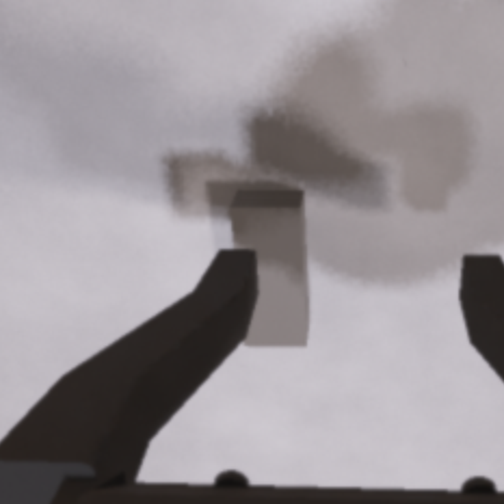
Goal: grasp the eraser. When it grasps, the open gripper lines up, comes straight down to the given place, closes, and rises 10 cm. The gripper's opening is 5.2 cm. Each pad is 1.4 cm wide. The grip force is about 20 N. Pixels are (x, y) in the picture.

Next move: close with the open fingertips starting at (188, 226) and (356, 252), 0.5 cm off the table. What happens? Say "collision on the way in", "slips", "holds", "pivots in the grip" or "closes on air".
holds
